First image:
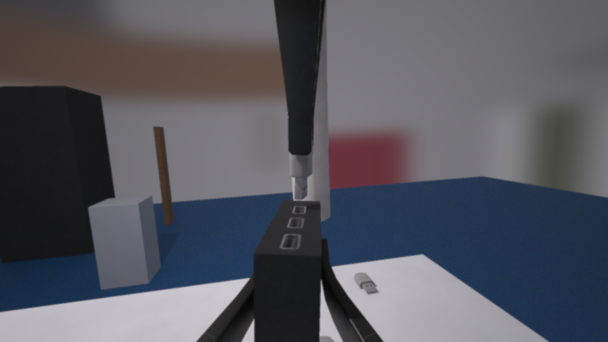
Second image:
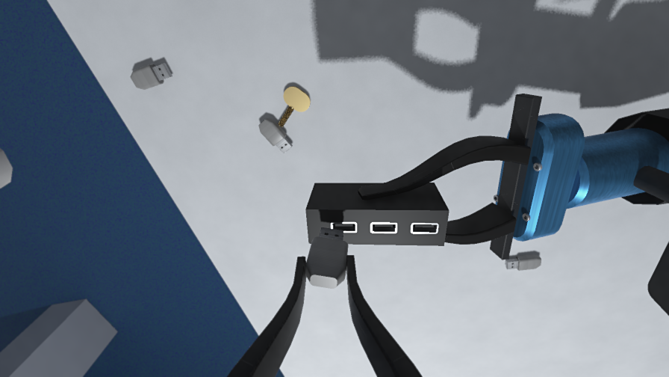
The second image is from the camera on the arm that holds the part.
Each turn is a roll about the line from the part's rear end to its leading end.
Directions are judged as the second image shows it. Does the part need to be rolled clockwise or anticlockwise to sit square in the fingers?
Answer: Anticlockwise
